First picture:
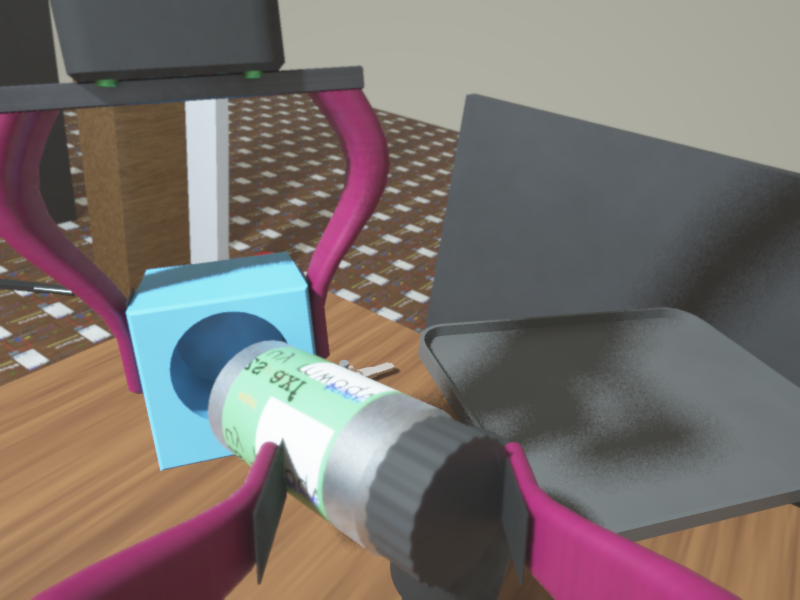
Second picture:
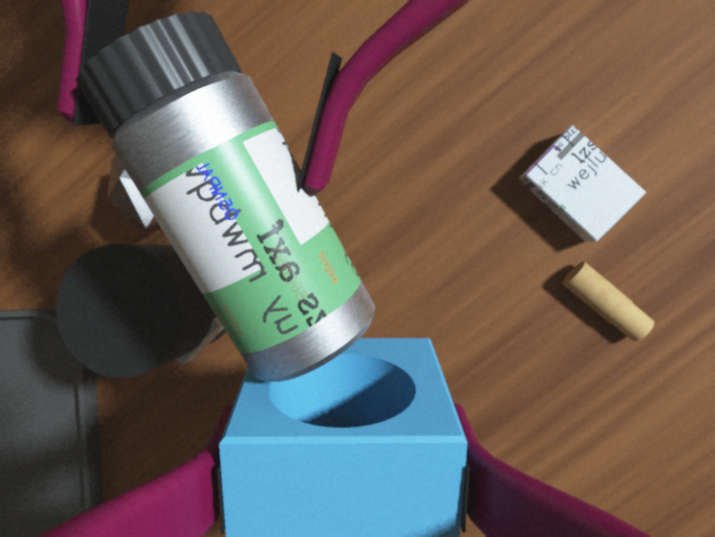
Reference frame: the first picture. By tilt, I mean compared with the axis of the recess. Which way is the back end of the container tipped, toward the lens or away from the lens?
Away from the lens
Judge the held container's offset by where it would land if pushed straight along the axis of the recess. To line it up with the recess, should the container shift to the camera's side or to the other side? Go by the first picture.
the camera's side
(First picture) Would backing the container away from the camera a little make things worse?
Yes
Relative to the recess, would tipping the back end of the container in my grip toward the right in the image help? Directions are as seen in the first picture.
No
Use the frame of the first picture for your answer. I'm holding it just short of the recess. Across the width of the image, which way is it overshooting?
To the right.
